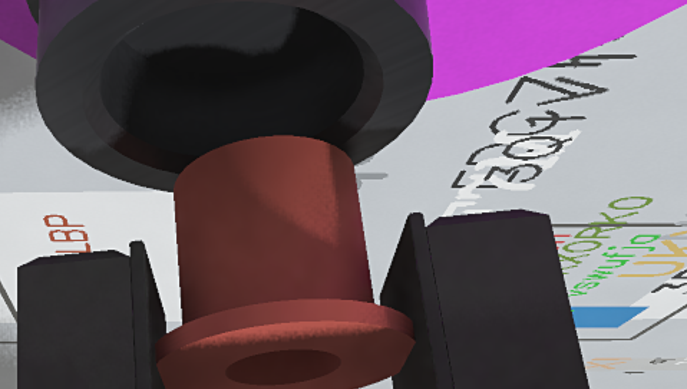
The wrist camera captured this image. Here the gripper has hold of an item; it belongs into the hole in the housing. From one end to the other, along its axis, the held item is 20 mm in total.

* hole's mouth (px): (230, 104)
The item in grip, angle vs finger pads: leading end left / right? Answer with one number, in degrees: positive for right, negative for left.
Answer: 0
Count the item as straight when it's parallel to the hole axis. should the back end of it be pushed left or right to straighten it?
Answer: left
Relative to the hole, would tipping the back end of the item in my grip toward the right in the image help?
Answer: No
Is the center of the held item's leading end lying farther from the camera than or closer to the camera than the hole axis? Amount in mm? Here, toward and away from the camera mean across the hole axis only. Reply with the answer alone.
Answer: farther, 13.2 mm
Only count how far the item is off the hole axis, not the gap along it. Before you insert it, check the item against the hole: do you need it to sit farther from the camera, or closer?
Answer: Closer
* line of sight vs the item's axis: 61 deg
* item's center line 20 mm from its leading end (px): (282, 366)
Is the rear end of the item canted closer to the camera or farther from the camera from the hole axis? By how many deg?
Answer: closer, 1 deg
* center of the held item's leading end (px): (263, 186)
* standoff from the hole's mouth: 1.6 mm
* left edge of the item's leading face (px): (173, 196)
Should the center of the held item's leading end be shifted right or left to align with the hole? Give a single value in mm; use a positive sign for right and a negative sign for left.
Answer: -2.9
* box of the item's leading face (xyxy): [173, 136, 354, 228]
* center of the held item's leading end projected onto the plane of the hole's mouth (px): (262, 173)
